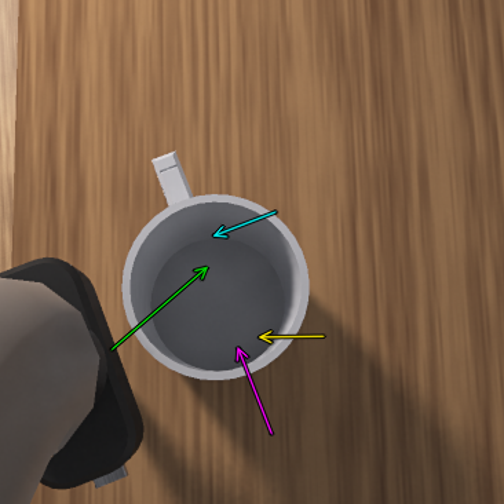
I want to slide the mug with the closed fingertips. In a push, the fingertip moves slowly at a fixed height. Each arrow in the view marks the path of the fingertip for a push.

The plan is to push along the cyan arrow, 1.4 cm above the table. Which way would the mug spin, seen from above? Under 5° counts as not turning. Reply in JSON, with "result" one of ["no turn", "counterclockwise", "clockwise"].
{"result": "counterclockwise"}

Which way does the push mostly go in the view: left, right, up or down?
left

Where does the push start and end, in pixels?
From (275, 212) to (214, 235)
